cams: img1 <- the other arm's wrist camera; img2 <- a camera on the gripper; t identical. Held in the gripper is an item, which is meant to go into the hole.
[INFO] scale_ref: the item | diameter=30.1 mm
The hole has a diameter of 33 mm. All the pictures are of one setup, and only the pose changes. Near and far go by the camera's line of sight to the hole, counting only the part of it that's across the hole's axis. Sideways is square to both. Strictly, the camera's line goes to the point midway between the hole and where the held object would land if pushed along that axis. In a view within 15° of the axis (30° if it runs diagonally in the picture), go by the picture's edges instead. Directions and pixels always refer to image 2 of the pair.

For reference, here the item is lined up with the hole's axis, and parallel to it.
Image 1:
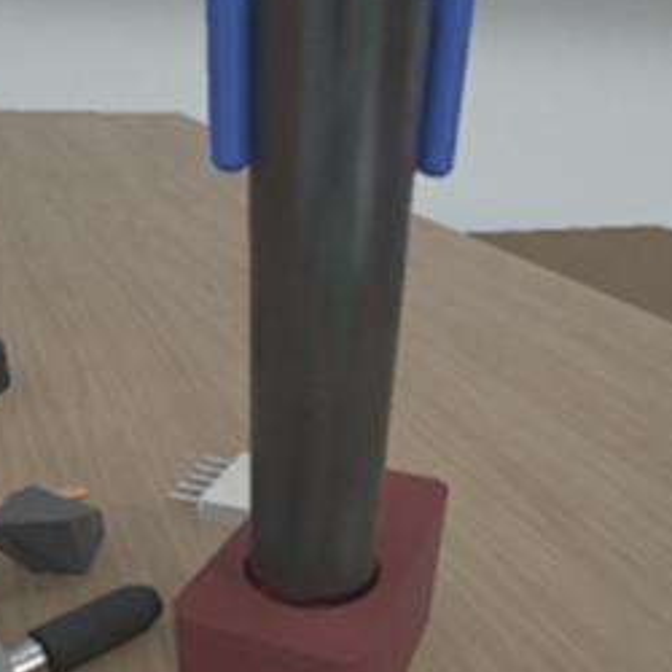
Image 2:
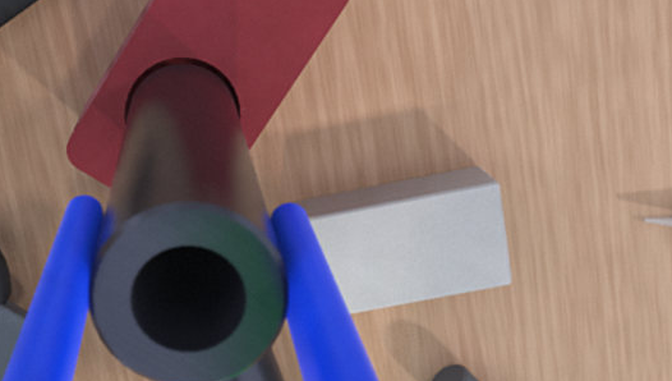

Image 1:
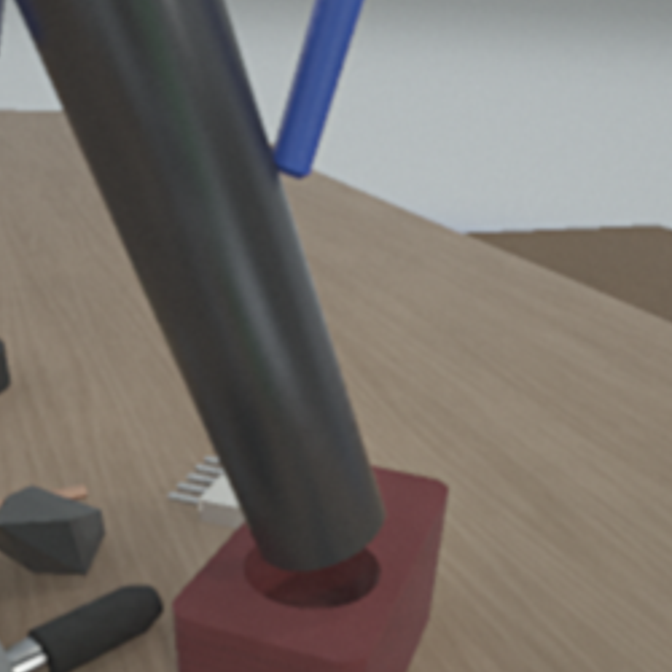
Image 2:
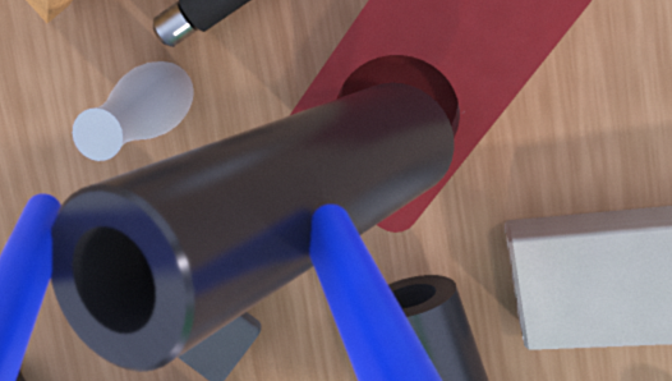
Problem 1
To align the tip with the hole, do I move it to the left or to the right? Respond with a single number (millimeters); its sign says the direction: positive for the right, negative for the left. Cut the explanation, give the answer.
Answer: -1
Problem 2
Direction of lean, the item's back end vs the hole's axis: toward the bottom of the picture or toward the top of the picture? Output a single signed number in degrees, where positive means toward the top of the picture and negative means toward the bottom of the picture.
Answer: 1

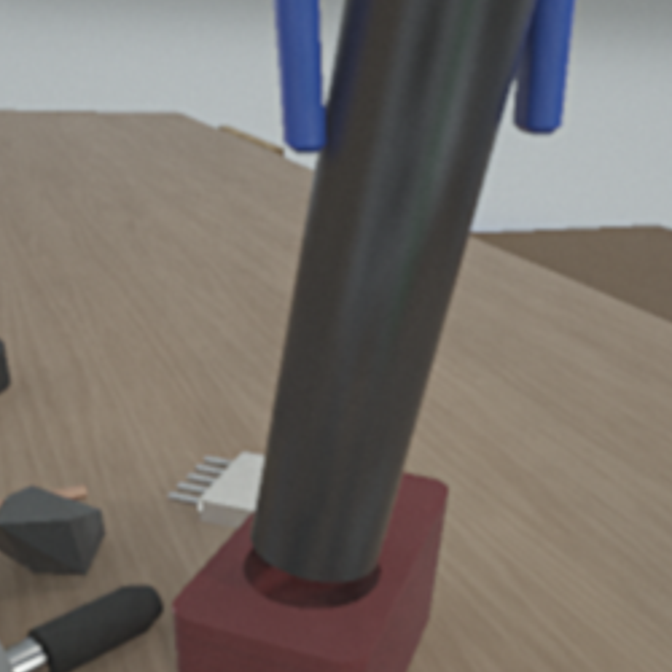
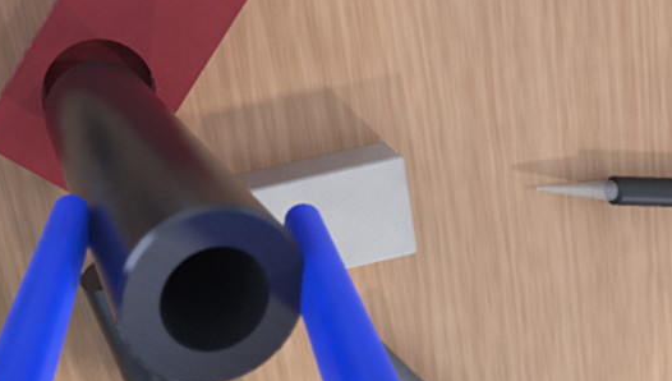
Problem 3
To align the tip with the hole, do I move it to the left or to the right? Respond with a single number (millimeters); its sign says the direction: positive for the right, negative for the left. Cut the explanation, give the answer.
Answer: 0
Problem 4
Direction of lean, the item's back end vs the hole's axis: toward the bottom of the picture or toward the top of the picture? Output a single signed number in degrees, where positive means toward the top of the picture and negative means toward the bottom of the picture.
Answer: -1

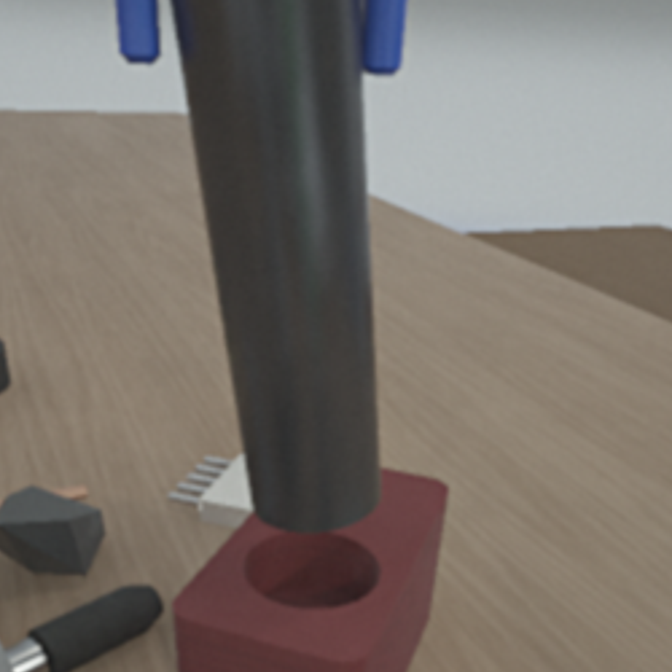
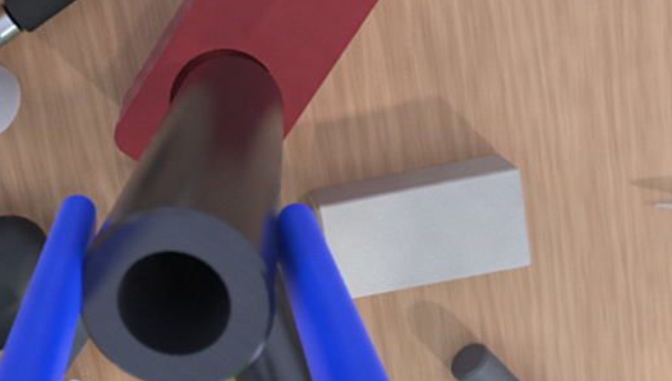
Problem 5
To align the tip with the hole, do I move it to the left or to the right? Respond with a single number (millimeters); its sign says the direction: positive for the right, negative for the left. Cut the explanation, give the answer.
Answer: -1
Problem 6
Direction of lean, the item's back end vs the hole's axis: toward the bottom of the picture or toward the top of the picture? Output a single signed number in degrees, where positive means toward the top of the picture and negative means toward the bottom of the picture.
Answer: -2

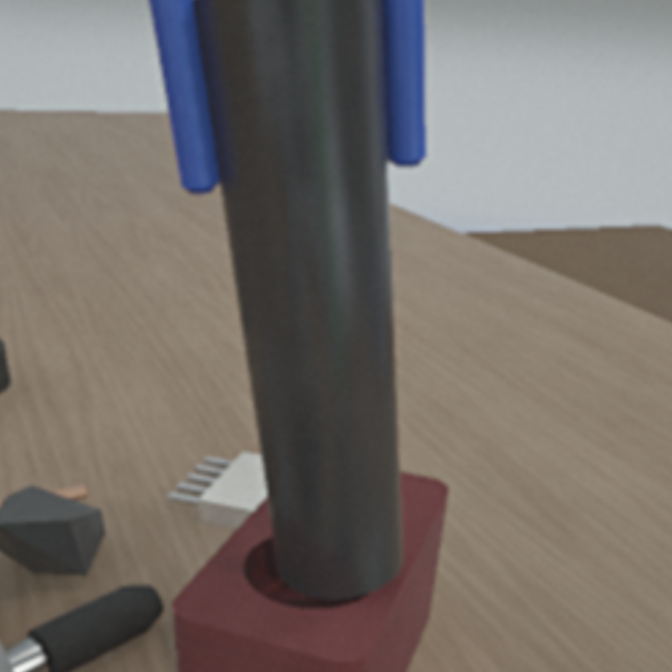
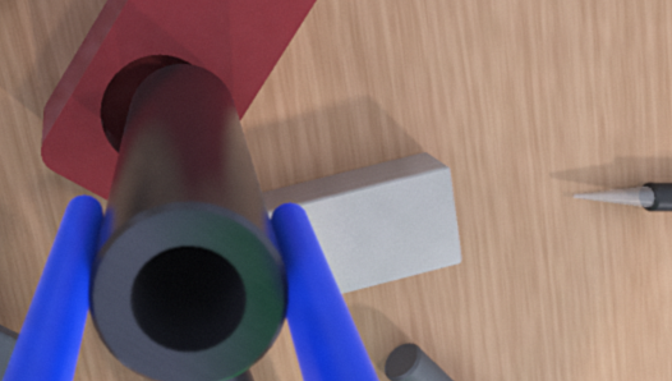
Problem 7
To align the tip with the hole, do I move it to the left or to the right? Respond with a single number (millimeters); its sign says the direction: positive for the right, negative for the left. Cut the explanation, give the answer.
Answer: -5
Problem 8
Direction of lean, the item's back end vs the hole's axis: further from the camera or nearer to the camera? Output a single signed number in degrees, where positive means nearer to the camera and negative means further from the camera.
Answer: 4
